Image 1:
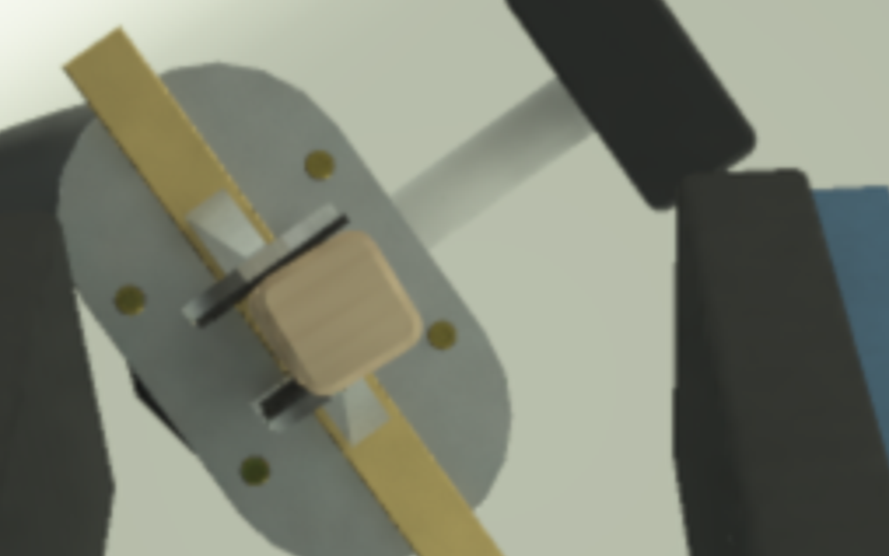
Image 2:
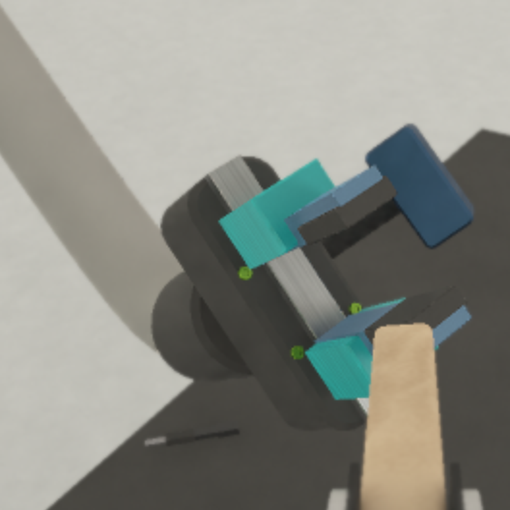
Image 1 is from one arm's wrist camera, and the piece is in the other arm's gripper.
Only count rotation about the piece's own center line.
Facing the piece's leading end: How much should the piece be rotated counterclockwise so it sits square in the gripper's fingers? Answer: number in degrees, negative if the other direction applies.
4
